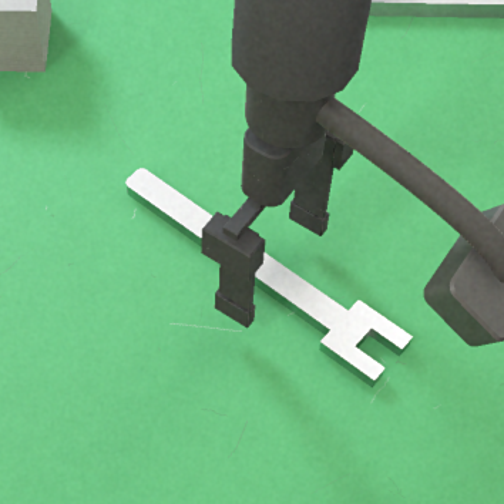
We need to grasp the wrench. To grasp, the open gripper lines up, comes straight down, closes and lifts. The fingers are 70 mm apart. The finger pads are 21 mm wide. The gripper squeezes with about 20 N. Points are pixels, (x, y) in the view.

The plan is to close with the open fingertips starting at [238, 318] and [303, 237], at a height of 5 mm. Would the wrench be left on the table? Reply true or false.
false
